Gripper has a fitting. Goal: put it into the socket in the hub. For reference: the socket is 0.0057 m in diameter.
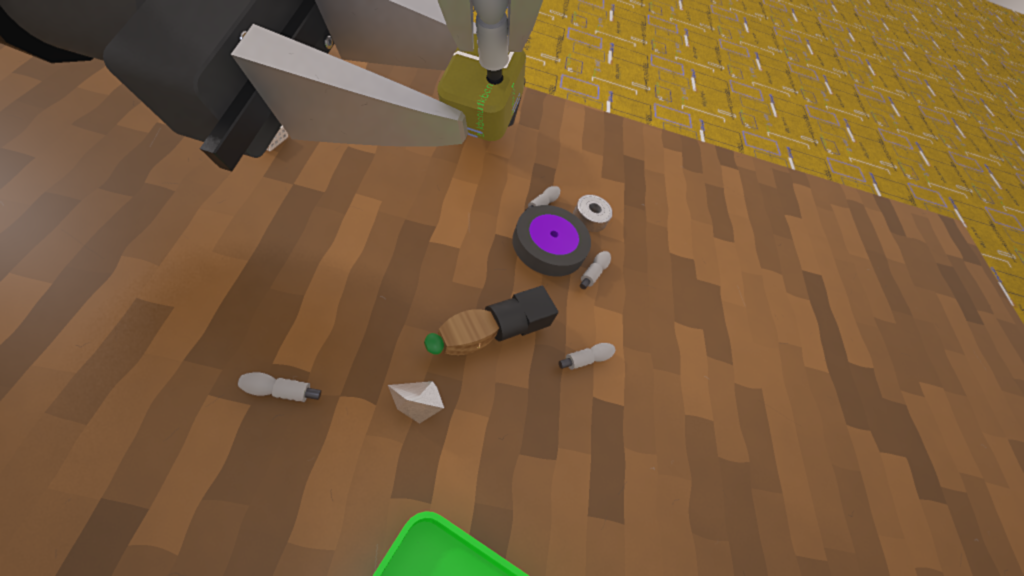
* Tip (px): [494, 74]
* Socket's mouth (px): [494, 77]
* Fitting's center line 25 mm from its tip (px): [490, 5]
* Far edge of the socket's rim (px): [494, 70]
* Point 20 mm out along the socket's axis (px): [494, 24]
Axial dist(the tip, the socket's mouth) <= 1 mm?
Yes
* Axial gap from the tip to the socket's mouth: 0.0002 m
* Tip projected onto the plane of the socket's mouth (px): [494, 75]
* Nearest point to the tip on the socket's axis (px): [494, 77]
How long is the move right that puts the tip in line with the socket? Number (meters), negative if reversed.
0.0000
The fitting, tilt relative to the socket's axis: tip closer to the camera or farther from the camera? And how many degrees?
0 degrees
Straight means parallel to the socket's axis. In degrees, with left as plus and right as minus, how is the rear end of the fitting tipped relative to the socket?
+2°
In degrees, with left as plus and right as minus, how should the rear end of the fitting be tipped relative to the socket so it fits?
-2°
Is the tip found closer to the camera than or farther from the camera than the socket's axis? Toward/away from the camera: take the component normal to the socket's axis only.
Farther
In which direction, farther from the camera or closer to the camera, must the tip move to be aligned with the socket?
Closer
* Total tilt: 2 degrees
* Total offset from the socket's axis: 0.0011 m
